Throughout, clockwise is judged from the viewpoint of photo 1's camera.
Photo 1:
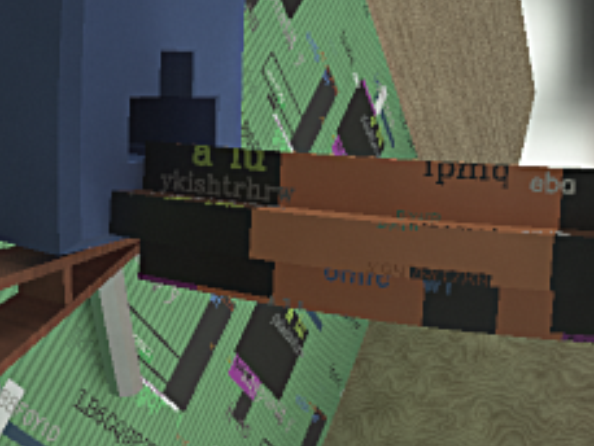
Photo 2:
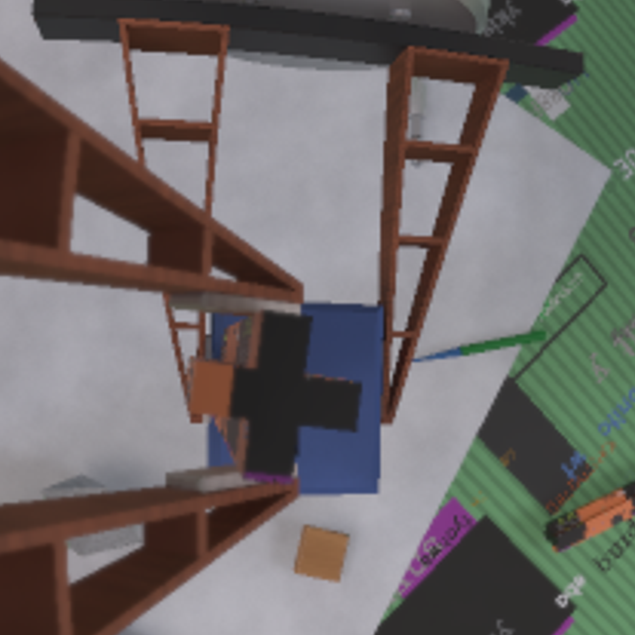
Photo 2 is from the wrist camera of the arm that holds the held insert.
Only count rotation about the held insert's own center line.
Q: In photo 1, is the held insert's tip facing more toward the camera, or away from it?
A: Away
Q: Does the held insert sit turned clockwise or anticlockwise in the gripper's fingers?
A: Clockwise
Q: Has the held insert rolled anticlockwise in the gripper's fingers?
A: No
